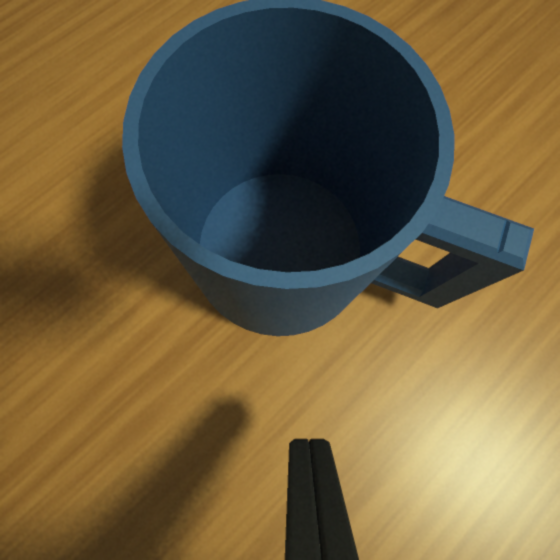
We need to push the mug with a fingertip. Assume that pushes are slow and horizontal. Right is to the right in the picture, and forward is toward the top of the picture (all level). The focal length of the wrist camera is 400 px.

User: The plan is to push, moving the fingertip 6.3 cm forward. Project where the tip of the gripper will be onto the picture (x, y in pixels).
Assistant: (305, 242)

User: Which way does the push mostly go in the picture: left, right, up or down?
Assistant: up

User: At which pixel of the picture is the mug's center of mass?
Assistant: (299, 221)

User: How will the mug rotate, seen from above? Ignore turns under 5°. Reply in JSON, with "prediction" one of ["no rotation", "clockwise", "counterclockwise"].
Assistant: {"prediction": "no rotation"}

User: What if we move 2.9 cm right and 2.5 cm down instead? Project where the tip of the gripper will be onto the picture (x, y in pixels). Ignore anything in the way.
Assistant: (385, 436)

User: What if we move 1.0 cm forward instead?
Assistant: (307, 411)

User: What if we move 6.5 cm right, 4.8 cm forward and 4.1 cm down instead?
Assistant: (451, 311)

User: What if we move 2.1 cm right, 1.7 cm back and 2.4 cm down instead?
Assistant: (363, 490)

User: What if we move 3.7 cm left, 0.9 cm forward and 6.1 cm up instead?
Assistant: (91, 451)

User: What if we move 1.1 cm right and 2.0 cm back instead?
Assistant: (347, 527)

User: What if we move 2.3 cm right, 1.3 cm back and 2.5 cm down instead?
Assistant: (370, 478)
